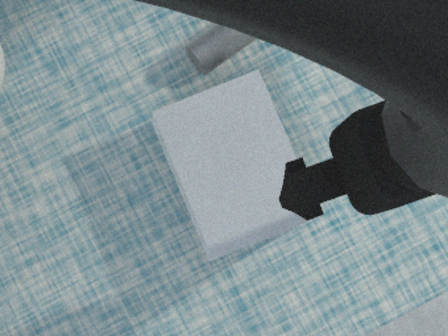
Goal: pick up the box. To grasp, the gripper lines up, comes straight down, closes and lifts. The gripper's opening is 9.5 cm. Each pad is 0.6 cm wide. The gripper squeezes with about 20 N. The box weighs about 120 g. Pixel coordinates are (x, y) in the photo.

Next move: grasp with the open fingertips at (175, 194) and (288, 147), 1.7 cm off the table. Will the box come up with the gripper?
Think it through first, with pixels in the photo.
Way in: clear.
The fingers overlap it by 3.2 cm from their tips.
Width at the pads: 8.5 cm
Once gripped, the pads press on it head-on.
Weight: about 120 g
Center of mass: (233, 168), 0.2 cm horizontally from the middle of where it's gripped
The pads can hold that.
Answer: Yes
